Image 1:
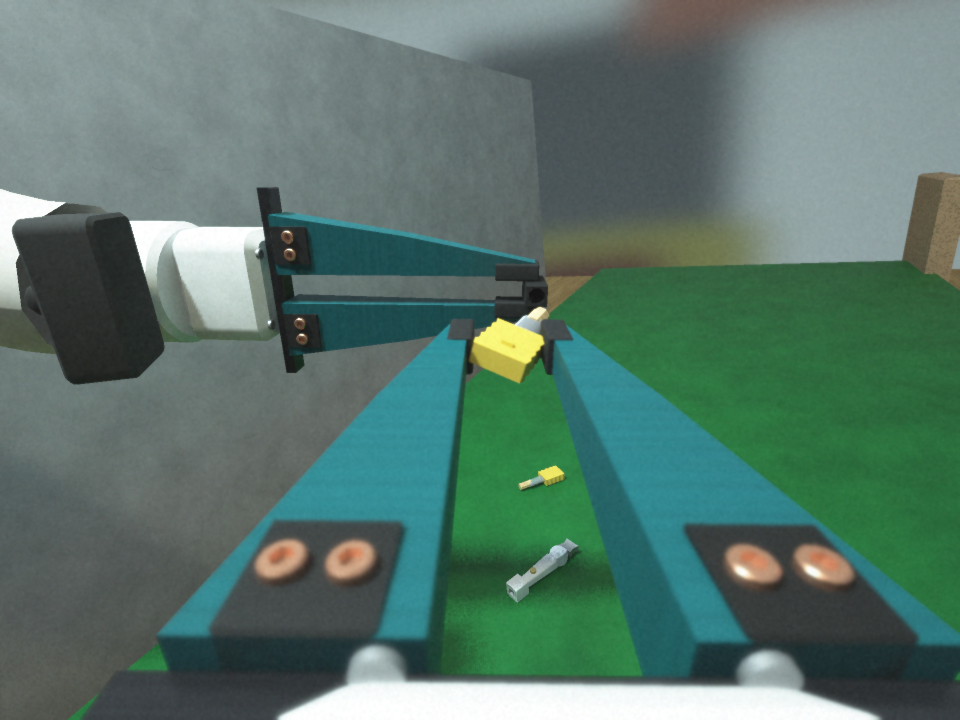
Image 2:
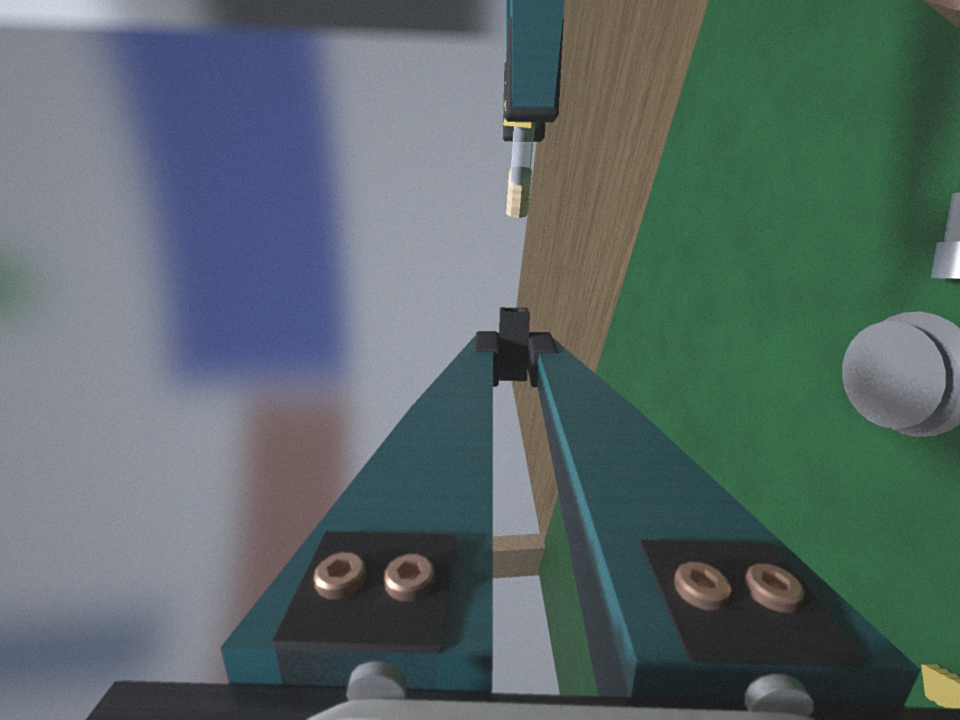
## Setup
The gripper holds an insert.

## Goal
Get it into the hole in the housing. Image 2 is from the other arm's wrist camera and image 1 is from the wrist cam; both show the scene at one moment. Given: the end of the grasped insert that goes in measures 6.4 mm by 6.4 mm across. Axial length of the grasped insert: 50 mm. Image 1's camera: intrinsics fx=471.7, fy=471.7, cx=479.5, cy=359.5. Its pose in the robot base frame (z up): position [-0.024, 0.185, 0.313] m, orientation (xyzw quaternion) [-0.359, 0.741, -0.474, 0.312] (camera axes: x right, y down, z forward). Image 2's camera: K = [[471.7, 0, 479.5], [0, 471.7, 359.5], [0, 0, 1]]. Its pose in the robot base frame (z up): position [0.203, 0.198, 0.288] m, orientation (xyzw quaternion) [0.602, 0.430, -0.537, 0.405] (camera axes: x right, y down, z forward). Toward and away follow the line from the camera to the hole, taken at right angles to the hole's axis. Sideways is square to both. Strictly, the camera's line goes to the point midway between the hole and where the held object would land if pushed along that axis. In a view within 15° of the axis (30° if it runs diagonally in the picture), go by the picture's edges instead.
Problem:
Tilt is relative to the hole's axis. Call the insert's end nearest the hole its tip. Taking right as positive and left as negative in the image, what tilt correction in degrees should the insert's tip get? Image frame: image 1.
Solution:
-21°
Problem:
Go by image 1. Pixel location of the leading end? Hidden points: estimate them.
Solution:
(541, 315)
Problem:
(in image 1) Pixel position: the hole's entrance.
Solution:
(536, 296)
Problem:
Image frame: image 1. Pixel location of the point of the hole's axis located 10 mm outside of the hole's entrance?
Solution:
(539, 302)
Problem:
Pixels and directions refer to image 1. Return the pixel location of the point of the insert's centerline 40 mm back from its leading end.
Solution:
(507, 351)
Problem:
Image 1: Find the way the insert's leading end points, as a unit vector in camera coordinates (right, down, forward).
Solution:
[0.38, -0.37, 0.85]
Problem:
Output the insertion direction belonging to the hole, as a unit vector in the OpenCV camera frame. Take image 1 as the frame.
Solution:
[0.01, -0.37, 0.93]
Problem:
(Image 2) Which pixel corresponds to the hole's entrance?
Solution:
(514, 309)
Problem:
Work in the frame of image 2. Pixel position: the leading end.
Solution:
(517, 214)
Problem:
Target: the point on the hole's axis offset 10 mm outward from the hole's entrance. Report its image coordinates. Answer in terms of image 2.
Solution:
(515, 280)
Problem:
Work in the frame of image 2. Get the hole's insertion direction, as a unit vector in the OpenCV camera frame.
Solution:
[-0.01, 0.96, 0.29]
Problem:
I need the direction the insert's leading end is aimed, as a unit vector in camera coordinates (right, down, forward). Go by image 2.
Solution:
[-0.03, 0.78, 0.62]
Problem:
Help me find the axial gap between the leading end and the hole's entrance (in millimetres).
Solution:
31 mm
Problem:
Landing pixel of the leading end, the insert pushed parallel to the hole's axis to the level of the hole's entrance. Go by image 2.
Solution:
(514, 310)
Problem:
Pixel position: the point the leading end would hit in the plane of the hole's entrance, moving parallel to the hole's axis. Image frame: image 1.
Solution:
(533, 296)
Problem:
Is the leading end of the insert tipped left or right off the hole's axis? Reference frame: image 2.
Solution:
left
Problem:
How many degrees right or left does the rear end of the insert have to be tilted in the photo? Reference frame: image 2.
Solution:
3° left.
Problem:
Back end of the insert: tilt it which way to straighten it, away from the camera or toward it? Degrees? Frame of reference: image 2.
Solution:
Away from the camera, 22°
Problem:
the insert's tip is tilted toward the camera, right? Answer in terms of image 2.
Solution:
no
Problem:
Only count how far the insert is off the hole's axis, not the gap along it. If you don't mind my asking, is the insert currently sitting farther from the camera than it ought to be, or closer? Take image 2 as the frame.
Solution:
closer
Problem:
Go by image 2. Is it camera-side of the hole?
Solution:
Yes.
